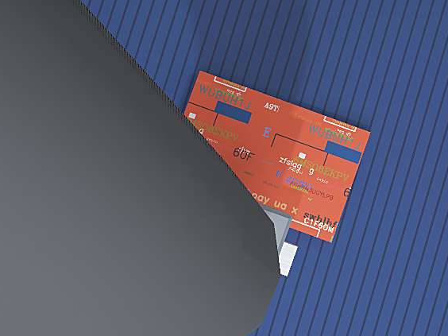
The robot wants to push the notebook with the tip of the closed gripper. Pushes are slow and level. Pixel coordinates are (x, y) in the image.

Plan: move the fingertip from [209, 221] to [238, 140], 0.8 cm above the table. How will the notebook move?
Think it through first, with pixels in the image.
In the image, it goes mostly up.
The center of mass is at [264, 156].
The push's line passes left of the center of mass.
Pushing up, left of the center of mass, turns it clockwise.
Answer: It slides, and turns clockwise by about 25° (seen from above).
